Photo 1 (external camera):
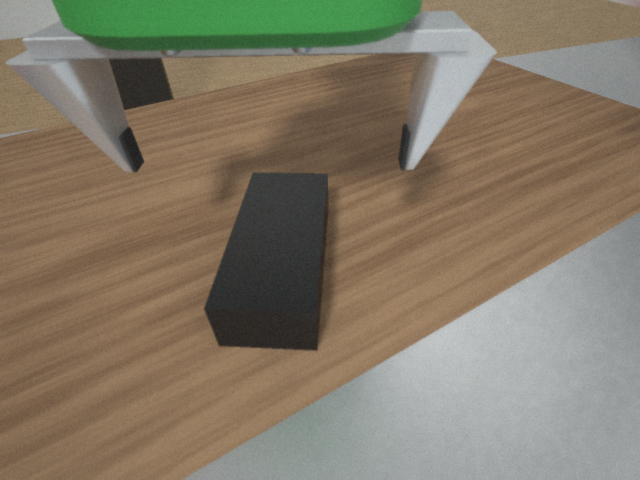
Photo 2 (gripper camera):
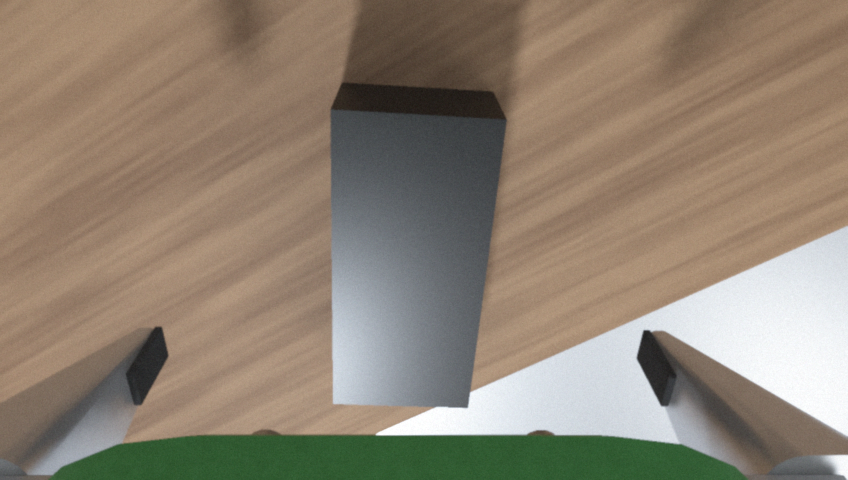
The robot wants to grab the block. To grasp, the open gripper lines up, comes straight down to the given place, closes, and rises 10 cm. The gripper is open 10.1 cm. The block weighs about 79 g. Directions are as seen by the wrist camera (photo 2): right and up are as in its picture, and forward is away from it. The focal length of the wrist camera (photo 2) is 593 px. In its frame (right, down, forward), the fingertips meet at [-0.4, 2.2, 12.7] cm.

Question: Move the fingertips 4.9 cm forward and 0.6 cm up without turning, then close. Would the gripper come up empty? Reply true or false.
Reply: false

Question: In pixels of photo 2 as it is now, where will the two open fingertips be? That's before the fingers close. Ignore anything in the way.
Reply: [240, 292] and [580, 295]

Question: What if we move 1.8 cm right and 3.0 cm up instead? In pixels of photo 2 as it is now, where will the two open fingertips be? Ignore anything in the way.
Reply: [251, 196] and [722, 202]
